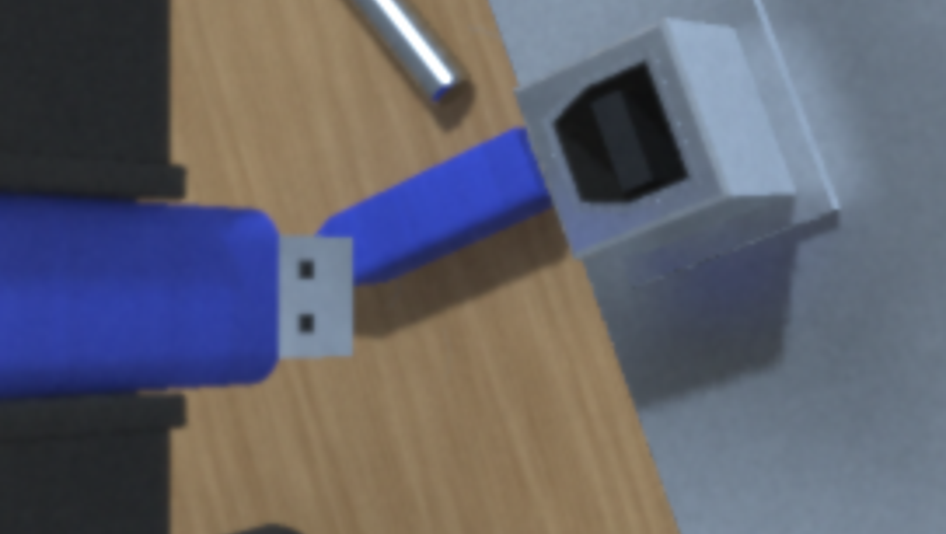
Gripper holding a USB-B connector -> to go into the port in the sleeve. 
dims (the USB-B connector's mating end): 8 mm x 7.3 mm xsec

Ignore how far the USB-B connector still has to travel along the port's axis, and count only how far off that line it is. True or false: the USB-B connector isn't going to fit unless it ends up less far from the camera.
True
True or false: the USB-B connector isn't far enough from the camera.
False
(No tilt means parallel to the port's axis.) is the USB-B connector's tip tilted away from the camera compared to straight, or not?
no
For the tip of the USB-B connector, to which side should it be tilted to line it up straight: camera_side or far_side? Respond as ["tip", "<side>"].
["tip", "far_side"]
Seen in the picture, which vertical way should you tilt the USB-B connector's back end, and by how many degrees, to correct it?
Down, 3°
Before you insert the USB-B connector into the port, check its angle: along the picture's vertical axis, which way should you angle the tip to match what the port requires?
Up
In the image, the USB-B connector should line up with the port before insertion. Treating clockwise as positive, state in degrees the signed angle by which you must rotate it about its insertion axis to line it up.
-20°
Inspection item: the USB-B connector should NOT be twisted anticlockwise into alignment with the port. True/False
False
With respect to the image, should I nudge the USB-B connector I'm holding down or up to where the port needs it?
up
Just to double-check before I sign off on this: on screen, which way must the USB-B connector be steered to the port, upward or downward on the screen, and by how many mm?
Upward, 9.3 mm
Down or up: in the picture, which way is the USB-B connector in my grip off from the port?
down
